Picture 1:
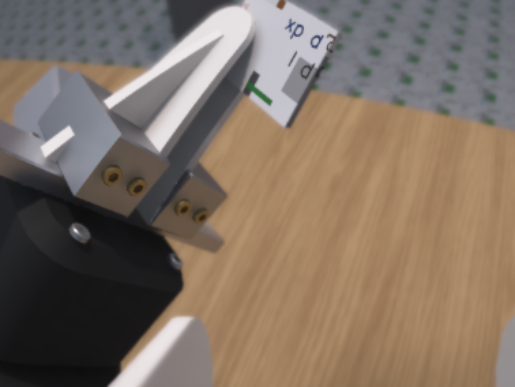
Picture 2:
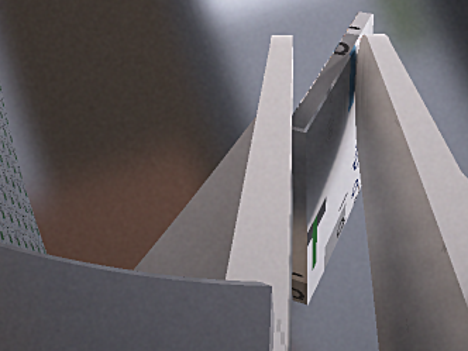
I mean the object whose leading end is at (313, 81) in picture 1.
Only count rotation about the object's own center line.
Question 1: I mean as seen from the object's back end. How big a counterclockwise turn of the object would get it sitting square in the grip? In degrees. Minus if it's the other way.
22
